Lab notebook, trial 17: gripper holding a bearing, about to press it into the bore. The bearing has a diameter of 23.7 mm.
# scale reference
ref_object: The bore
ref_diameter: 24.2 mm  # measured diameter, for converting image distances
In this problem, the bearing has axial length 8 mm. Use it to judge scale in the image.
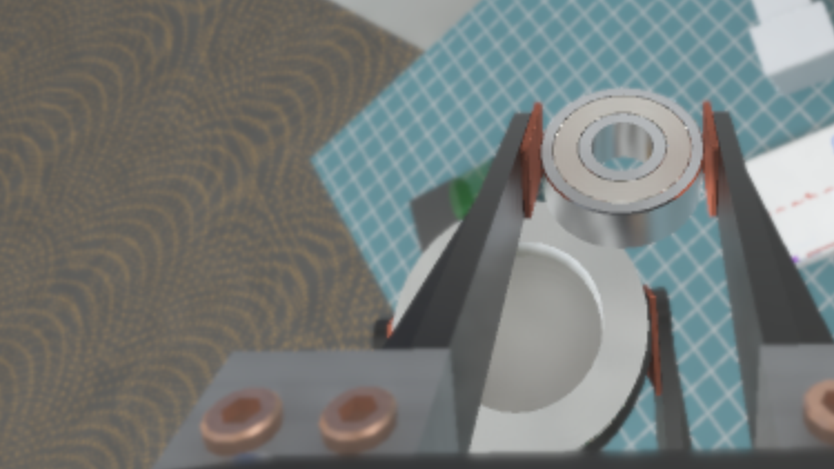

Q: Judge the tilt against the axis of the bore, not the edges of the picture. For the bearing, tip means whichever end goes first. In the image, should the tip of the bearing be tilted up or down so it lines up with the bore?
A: up
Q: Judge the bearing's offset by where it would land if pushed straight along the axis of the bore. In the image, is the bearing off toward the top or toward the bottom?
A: Top
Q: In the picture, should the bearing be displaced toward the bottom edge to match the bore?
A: Yes
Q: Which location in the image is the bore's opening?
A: (522, 323)
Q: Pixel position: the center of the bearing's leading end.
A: (623, 180)
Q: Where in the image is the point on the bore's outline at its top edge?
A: (528, 242)
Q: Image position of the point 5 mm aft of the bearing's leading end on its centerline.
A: (622, 158)
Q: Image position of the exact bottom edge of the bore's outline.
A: (514, 412)
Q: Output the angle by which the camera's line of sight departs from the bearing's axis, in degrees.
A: 38.1°
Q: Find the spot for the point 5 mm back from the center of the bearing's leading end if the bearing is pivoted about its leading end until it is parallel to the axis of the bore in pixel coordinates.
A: (625, 168)
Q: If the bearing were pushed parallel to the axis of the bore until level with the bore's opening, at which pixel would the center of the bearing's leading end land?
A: (619, 203)
